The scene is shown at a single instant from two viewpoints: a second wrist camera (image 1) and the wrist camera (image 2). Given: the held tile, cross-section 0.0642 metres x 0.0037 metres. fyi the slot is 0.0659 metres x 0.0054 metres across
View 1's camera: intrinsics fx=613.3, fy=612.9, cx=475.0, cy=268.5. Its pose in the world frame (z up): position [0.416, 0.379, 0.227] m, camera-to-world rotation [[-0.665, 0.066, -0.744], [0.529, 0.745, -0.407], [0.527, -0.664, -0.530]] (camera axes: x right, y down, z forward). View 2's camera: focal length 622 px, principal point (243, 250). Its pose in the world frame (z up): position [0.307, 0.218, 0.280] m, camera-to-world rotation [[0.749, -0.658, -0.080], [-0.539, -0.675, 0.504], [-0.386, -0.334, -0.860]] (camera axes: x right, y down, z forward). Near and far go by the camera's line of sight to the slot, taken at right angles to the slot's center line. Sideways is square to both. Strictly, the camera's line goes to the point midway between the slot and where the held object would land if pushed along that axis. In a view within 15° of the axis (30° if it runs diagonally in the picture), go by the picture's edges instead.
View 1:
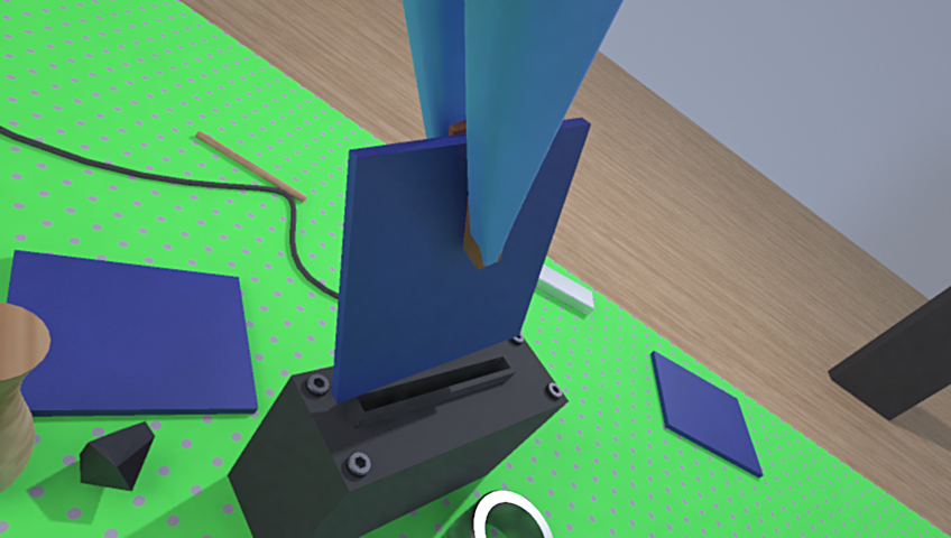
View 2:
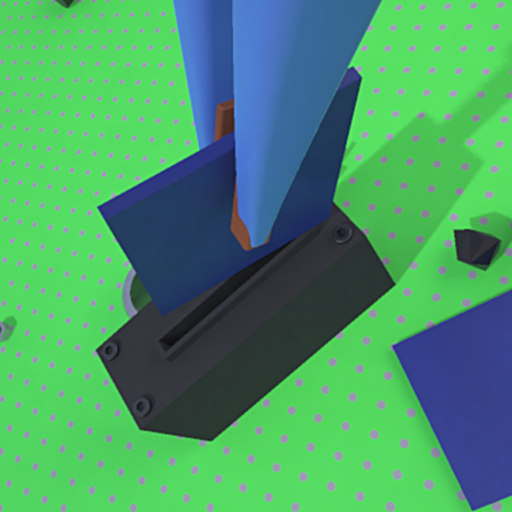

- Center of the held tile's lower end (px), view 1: (433, 362)
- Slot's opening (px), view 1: (442, 380)
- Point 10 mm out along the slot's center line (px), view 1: (458, 362)
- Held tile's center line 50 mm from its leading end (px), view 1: (463, 230)
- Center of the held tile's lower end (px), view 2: (245, 261)
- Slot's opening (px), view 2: (232, 285)
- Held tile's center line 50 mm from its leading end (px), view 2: (239, 194)
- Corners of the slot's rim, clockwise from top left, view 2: (158, 341), (299, 216), (309, 227), (165, 352)
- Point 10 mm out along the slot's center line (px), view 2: (219, 276)
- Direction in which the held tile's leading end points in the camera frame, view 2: [0.03, 0.36, 0.93]
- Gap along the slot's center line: 0.0100 m
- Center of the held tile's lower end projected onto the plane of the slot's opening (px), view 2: (256, 271)
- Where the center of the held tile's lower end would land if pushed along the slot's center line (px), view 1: (417, 381)
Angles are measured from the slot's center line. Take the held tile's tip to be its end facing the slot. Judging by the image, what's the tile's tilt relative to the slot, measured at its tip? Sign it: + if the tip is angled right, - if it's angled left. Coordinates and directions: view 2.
-21°
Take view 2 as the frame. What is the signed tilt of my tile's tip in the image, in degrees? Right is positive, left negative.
-21°
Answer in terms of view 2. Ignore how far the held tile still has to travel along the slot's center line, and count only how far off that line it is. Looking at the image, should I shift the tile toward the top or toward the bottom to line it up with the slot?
Shift it toward the bottom of the image.
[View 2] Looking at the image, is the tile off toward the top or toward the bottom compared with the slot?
It's off toward the top of the image.
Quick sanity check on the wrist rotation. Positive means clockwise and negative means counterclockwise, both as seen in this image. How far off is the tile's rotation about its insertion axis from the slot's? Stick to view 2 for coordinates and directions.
4°
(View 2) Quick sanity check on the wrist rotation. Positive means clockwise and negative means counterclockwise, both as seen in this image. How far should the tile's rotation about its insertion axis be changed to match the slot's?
-4°
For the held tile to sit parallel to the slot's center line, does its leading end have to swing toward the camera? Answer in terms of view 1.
Yes
